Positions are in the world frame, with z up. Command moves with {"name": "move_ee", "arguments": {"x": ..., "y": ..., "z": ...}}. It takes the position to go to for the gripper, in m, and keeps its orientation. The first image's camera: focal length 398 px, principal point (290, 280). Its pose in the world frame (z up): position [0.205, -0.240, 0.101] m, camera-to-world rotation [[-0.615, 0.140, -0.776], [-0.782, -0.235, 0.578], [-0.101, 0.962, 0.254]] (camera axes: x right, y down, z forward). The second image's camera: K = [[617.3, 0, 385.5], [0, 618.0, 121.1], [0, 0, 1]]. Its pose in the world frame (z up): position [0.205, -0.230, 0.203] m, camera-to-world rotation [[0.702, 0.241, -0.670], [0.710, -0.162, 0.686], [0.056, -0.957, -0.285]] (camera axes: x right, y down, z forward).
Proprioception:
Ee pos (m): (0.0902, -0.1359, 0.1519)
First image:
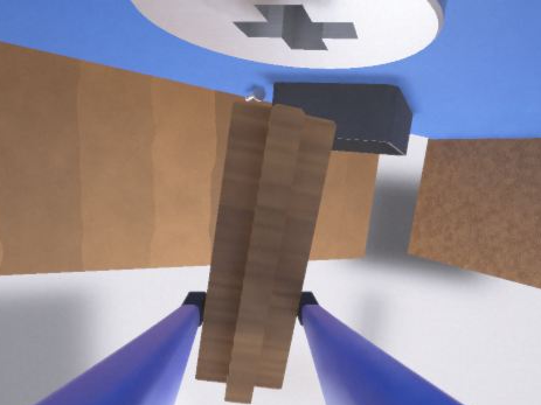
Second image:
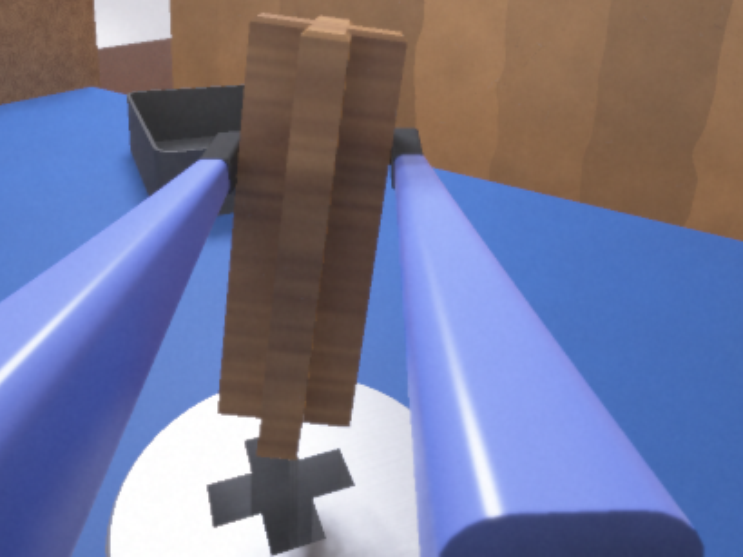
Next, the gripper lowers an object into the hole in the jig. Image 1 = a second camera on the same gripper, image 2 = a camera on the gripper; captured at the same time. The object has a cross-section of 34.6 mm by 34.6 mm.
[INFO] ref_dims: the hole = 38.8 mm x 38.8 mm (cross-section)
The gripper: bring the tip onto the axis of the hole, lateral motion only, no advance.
{"name": "move_ee", "arguments": {"x": 0.0898, "y": -0.1369, "z": 0.1519}}
